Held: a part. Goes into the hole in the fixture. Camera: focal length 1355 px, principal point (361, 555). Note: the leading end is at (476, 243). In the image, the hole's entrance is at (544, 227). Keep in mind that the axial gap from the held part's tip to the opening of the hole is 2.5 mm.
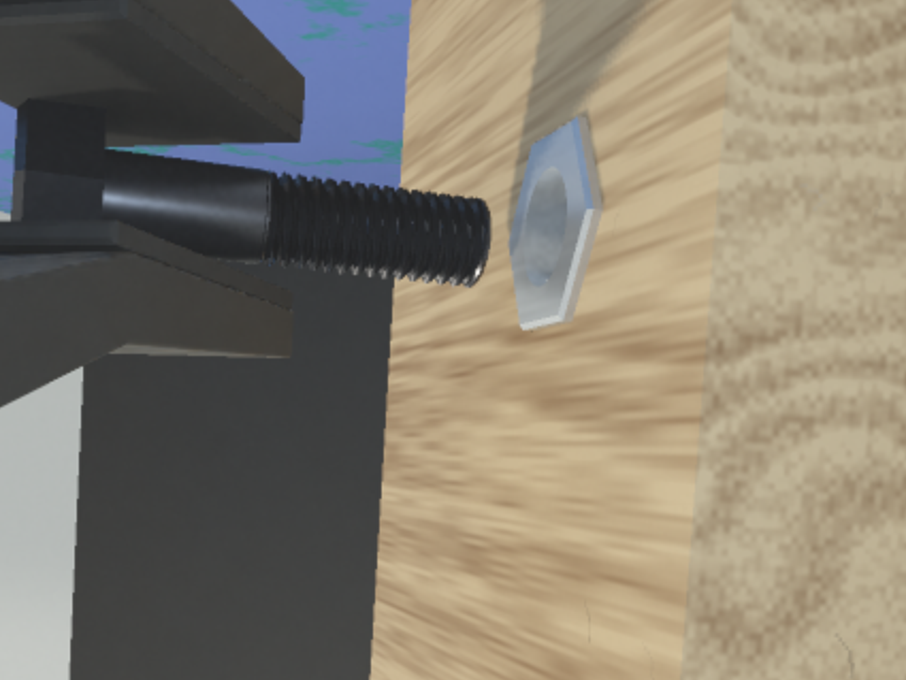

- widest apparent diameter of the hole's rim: 120 px
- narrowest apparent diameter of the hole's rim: 40 px
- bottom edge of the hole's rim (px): (536, 286)
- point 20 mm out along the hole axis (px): (302, 201)
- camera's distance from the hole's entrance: 11.4 cm
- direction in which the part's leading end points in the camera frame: [0.96, 0.05, 0.26]
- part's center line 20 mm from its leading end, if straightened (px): (251, 220)
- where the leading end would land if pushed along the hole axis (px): (503, 246)
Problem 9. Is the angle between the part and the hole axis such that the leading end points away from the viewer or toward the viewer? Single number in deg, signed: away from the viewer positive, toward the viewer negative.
1
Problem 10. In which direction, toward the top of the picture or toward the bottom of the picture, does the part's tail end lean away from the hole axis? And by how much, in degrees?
1° up
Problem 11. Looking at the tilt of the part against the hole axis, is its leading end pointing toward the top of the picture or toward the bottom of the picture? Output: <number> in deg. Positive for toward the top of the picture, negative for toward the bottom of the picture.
-1
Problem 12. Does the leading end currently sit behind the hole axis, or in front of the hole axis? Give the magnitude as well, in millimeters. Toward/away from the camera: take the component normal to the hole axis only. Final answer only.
9.7 mm behind
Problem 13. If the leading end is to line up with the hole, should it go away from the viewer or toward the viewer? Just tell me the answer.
toward
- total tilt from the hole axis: 2°
